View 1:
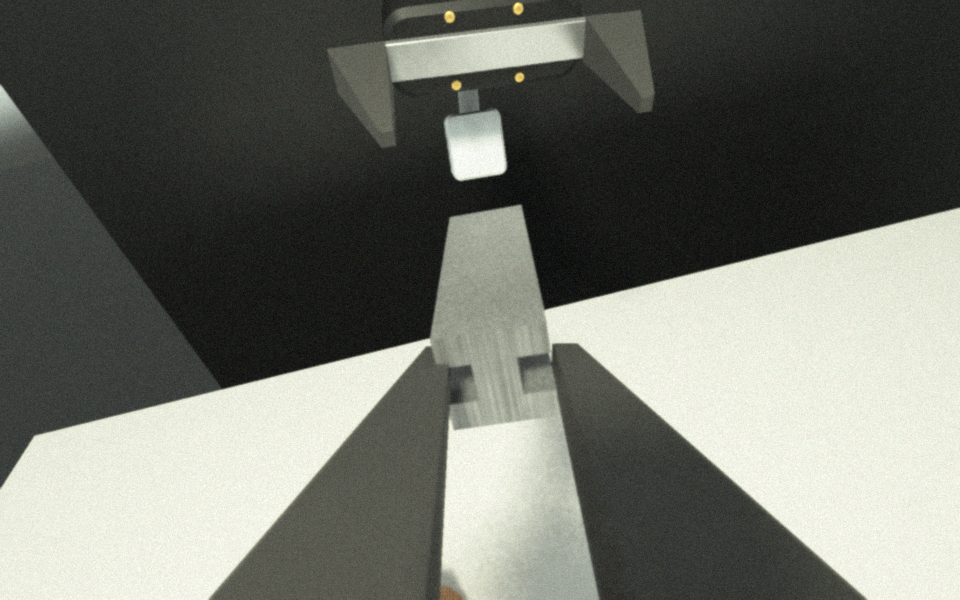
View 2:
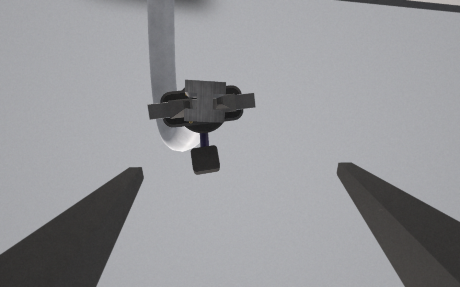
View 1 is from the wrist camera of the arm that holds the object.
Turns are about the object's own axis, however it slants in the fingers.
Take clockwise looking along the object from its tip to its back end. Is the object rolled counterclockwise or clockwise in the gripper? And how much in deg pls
9° clockwise

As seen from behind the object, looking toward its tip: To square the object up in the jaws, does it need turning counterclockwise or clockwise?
Clockwise

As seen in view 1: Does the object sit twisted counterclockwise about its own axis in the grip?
Yes

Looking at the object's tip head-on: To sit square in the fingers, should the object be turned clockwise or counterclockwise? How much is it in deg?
9° counterclockwise
